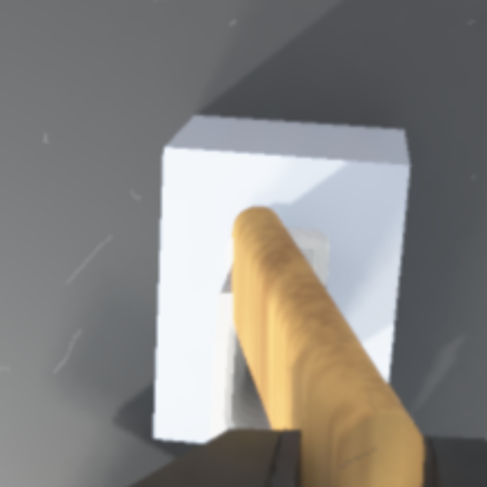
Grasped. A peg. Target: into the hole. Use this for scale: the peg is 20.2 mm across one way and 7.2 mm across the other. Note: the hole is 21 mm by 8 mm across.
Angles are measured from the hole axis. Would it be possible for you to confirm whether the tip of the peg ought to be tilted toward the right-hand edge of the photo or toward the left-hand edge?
It ought to be tilted toward the right-hand edge.

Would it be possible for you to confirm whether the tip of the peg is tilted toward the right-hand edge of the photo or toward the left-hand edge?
It is tilted toward the left-hand edge.

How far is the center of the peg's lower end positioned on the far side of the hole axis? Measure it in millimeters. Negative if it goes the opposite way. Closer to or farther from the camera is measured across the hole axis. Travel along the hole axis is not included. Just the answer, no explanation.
-17.8

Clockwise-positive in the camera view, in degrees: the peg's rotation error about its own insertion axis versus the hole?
-3.2°

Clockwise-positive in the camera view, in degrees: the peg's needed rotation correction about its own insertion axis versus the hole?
3.2°
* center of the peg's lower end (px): x=256, y=273
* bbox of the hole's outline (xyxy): [230, 315, 286, 440]
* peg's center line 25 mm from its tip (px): x=285, y=330
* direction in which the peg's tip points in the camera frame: [-0.12, -0.32, 0.94]
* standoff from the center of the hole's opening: 4.8 mm
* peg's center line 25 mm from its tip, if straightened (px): x=238, y=328
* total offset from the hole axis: 18.4 mm
